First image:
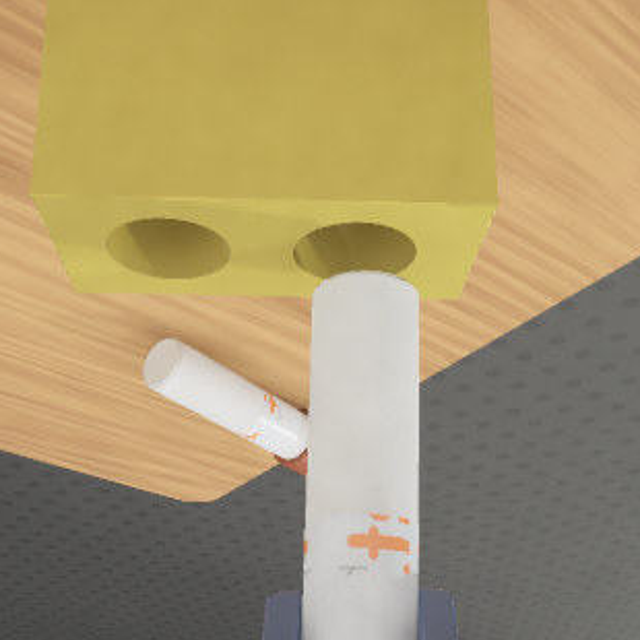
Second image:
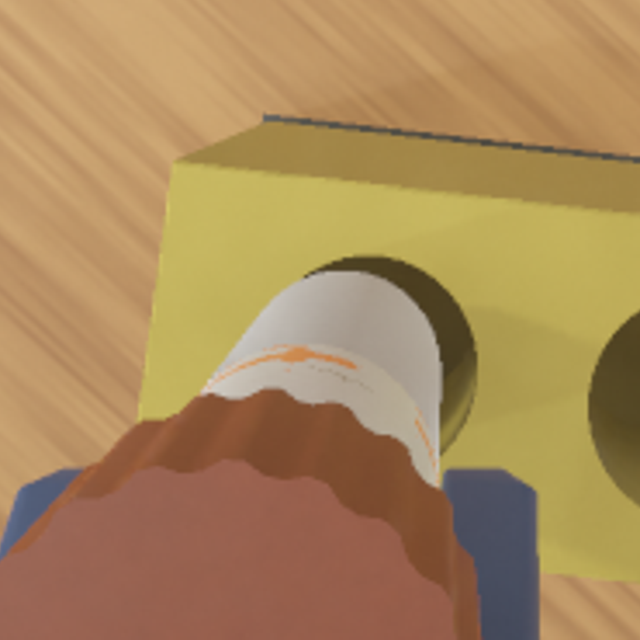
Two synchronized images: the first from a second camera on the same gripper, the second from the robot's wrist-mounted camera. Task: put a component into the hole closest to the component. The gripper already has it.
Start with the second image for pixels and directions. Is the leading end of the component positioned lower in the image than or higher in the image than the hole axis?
higher
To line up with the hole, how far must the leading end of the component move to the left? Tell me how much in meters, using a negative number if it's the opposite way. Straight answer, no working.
-0.0017
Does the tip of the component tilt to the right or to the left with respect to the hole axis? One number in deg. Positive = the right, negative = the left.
-2
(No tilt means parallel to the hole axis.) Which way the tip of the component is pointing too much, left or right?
It points too much to the left.
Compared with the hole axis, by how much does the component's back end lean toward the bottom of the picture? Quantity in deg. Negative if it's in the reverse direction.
-1
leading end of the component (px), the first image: (365, 292)
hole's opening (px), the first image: (354, 254)
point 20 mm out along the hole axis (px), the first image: (355, 369)
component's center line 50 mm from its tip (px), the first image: (360, 602)
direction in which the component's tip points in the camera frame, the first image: [0.03, -0.97, 0.23]
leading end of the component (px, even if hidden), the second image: (341, 372)
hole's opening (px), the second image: (366, 370)
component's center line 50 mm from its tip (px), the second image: (281, 544)
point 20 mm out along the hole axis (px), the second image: (346, 425)
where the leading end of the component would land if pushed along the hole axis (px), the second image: (347, 357)
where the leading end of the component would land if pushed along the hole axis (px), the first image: (365, 257)
